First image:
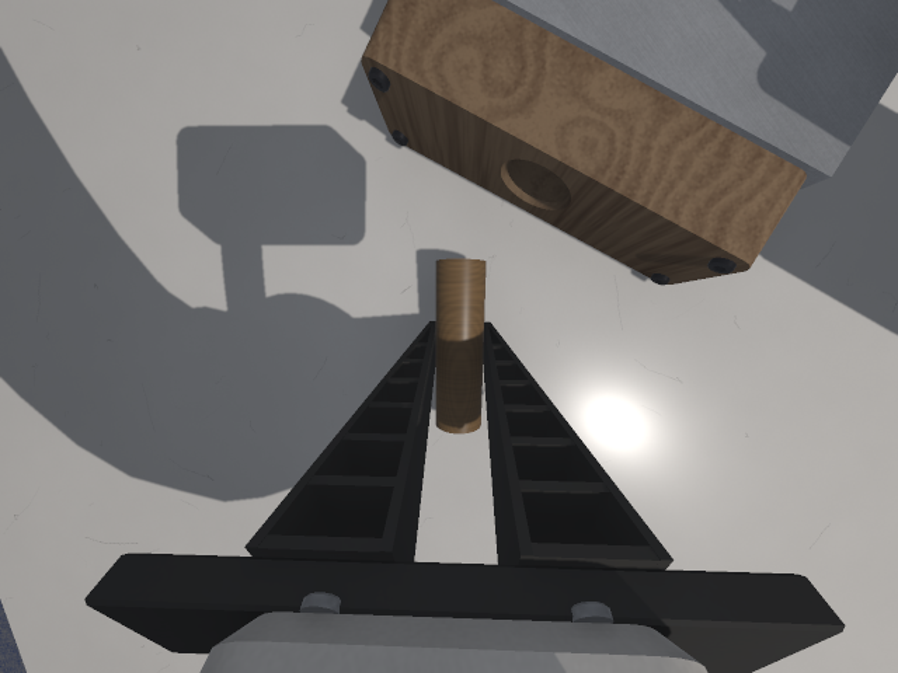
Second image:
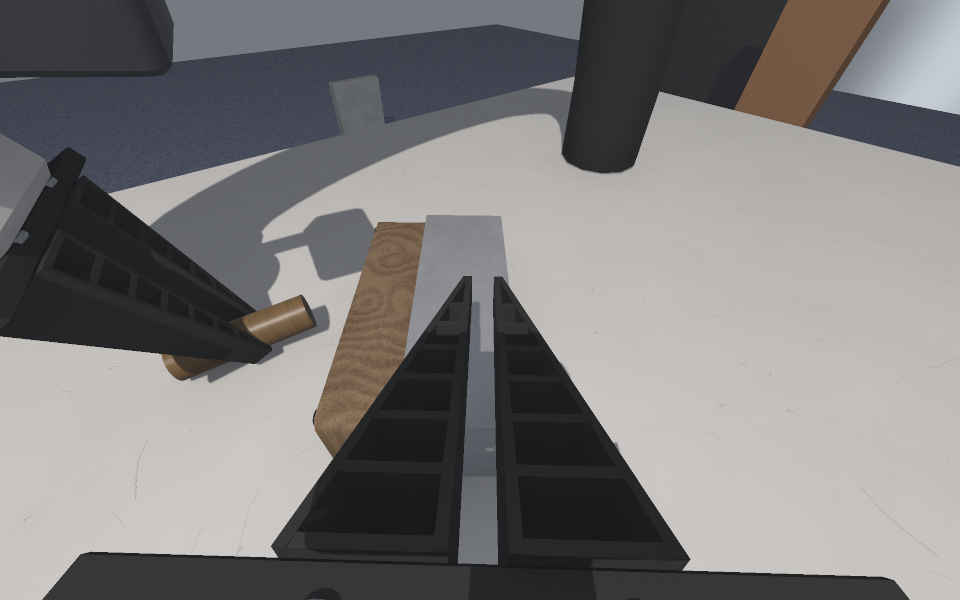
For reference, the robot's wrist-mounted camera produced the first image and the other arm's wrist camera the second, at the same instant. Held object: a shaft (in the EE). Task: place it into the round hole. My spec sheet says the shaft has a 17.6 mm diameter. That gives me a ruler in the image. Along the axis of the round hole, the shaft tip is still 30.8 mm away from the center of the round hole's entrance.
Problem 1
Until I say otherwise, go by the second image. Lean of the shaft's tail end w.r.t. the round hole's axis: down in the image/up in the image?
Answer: Down
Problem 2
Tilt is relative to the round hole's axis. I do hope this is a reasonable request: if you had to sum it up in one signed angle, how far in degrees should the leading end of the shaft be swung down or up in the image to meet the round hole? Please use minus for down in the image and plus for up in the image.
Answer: -24°
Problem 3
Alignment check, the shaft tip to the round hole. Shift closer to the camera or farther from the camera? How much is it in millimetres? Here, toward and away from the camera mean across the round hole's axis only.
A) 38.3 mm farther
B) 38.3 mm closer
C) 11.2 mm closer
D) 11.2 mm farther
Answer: C
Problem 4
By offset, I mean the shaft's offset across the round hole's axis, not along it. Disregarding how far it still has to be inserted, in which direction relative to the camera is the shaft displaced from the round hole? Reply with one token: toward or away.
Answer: away
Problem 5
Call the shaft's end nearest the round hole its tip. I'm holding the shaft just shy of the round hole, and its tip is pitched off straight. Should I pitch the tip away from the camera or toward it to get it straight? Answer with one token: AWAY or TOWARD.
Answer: TOWARD
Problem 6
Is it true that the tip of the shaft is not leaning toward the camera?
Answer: Yes
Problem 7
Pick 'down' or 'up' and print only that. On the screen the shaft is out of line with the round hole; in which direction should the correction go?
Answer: down
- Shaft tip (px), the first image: (461, 261)
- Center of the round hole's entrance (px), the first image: (534, 187)
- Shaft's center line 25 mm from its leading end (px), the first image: (459, 331)
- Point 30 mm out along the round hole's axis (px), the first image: (489, 270)
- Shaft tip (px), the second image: (308, 310)
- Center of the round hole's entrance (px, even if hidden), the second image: (364, 318)
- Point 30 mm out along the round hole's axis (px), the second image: (300, 318)
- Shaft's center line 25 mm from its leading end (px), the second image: (257, 331)
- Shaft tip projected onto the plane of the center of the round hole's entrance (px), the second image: (370, 311)
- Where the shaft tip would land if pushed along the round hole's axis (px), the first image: (504, 179)
